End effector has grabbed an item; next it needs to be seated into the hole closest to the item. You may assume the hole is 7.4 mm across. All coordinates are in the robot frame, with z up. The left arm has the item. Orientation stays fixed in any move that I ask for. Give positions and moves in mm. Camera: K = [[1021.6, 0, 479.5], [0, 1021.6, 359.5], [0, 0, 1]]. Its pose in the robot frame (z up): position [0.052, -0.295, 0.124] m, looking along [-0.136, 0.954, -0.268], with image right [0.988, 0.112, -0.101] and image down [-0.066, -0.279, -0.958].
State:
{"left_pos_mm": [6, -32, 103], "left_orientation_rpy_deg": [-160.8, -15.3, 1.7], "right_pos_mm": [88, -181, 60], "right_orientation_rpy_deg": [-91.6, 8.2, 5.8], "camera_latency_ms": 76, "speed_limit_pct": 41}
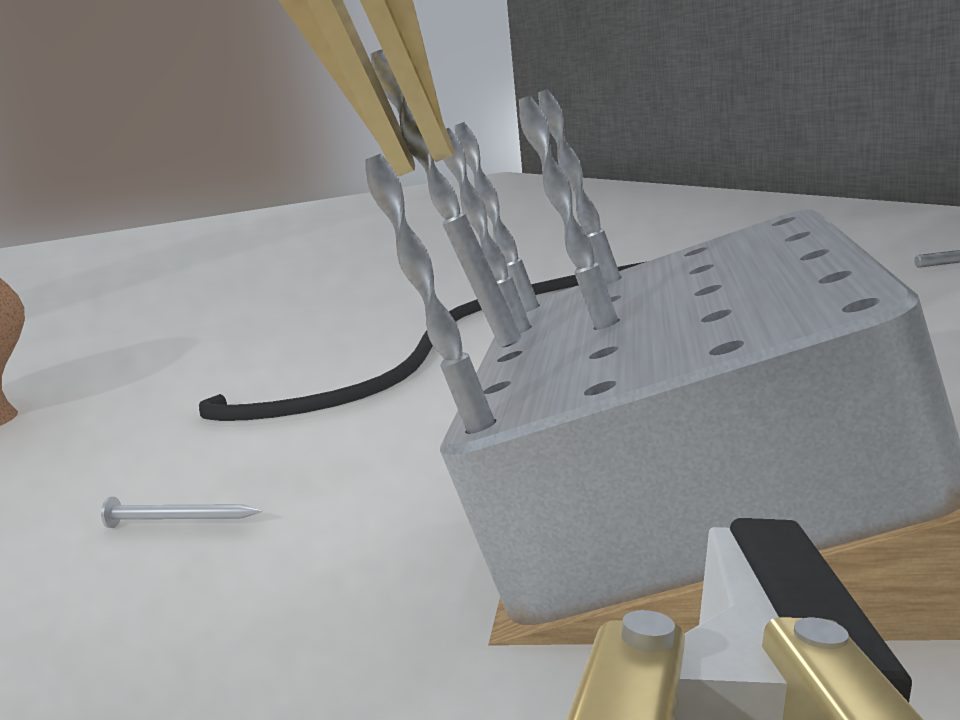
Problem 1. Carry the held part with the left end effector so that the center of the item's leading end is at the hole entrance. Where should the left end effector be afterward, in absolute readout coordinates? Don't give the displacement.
[5, -32, 99]
